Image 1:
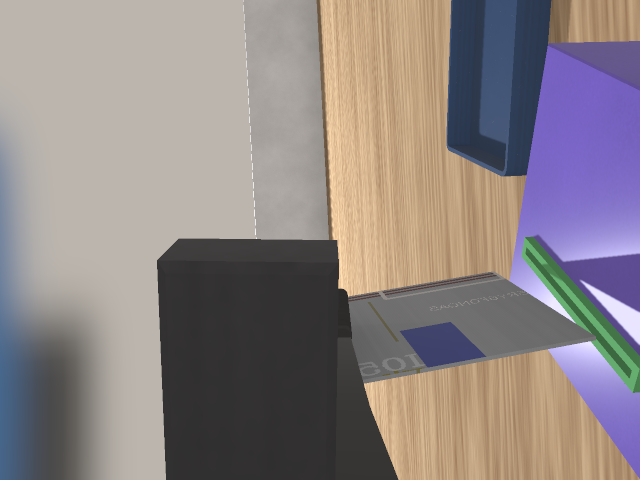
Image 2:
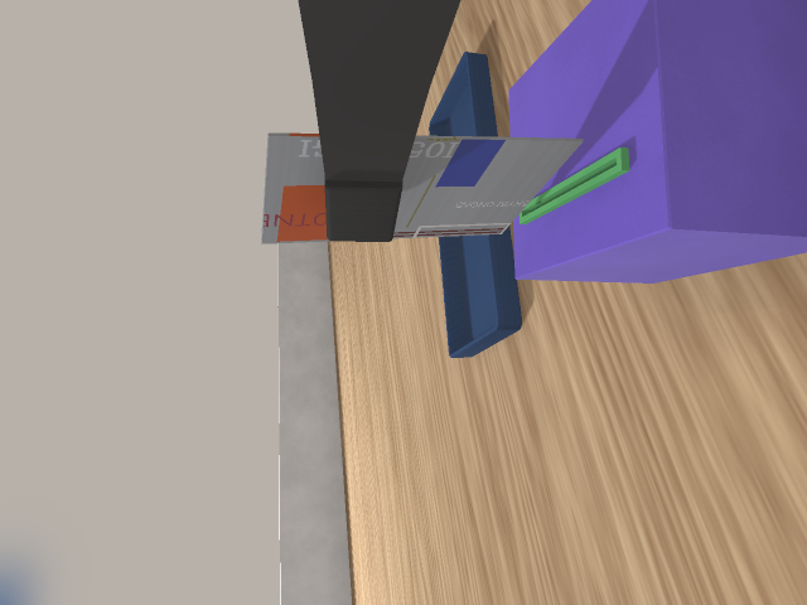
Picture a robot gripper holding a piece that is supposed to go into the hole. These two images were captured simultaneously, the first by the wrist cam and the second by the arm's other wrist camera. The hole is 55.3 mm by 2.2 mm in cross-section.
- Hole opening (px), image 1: (570, 303)
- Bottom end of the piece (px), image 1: (537, 300)
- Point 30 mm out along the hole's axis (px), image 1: (453, 311)
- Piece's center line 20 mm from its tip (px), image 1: (461, 314)
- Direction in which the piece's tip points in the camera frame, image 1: [0.98, -0.16, 0.11]
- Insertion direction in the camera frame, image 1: [0.99, -0.05, 0.11]
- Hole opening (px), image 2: (561, 191)
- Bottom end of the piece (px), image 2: (537, 192)
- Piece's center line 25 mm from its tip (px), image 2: (466, 194)
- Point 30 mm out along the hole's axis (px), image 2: (474, 185)
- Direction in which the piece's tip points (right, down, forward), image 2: [0.95, -0.07, 0.30]
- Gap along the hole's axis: 7.5 mm
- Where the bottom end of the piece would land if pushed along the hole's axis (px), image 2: (557, 194)
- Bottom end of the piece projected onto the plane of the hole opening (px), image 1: (566, 298)
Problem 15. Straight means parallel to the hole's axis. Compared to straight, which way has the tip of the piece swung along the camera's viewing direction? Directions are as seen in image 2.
Away from the camera
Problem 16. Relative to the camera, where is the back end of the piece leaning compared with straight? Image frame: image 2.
Toward the camera
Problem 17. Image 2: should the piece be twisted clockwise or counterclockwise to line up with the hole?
clockwise
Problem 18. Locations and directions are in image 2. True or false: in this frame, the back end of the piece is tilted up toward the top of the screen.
False
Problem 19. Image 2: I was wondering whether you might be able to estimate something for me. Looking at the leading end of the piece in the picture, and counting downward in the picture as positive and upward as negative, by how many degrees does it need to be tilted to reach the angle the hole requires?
+4°
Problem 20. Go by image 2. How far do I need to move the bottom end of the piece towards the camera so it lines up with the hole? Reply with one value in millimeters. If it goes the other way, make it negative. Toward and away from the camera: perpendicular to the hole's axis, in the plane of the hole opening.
+2.3
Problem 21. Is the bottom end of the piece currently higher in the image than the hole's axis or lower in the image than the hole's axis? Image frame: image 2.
Lower
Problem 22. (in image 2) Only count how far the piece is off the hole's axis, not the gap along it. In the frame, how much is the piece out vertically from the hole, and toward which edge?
0.9 mm, toward the bottom edge
